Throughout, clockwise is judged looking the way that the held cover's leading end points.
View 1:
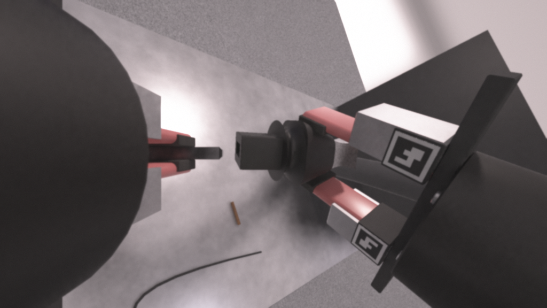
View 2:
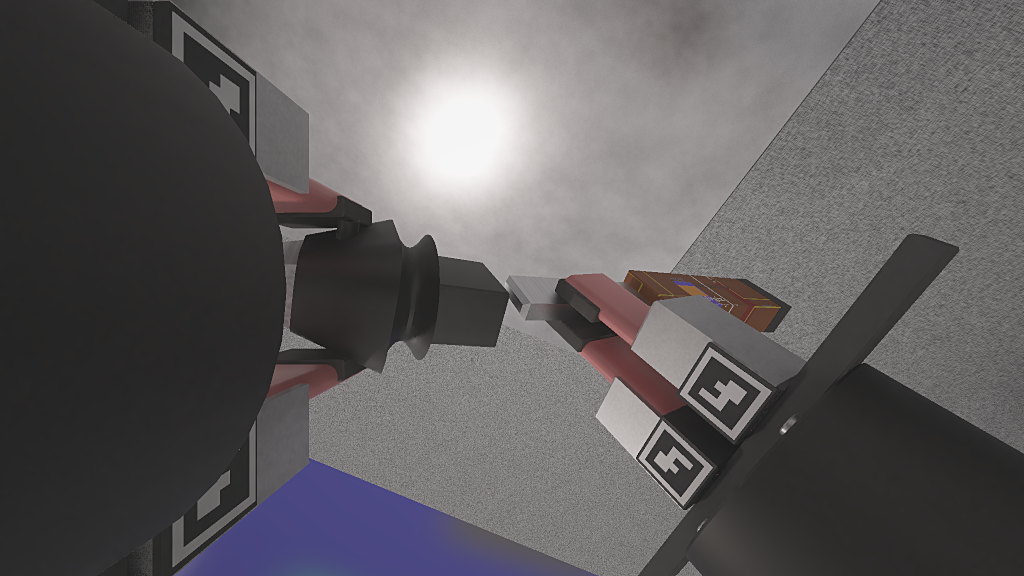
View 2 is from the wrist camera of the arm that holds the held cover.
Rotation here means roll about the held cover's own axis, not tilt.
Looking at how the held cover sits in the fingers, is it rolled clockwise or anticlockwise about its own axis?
Clockwise
